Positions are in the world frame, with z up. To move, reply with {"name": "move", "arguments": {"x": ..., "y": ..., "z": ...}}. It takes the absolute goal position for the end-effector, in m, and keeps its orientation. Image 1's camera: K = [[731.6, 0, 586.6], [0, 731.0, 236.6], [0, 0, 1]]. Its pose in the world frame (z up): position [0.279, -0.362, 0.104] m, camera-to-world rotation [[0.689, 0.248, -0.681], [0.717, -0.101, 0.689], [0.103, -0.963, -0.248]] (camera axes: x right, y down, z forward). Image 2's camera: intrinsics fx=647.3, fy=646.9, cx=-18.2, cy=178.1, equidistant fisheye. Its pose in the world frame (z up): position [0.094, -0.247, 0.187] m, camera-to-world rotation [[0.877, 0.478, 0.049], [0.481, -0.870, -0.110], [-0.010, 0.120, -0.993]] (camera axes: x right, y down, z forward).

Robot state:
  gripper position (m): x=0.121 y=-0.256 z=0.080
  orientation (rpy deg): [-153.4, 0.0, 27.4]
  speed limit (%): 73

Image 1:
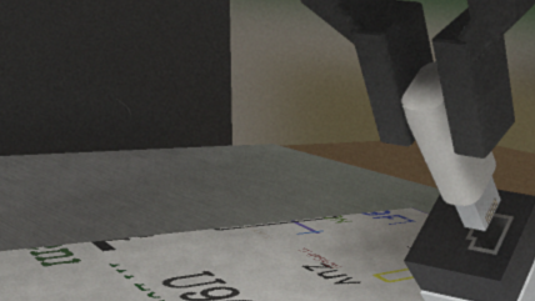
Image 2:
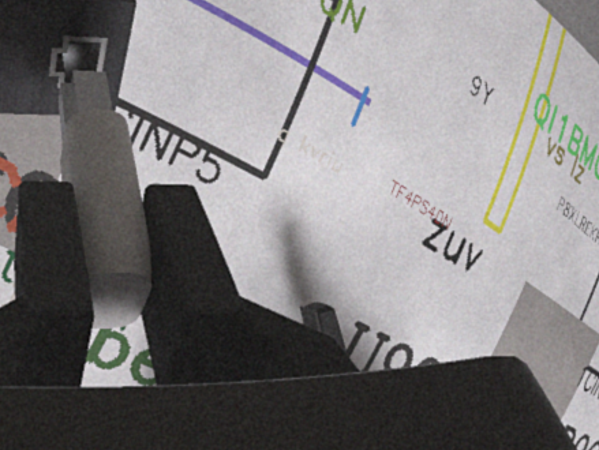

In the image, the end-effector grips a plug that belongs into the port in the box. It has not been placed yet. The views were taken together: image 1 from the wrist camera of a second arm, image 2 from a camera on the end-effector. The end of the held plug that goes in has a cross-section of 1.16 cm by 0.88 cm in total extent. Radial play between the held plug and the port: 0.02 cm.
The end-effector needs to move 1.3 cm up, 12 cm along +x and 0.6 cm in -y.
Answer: {"name": "move", "arguments": {"x": 0.241, "y": -0.262, "z": 0.093}}
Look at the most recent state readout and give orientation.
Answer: [-153.4, 0.0, 27.4]
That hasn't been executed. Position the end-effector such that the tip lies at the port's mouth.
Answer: {"name": "move", "arguments": {"x": 0.118, "y": -0.250, "z": 0.073}}
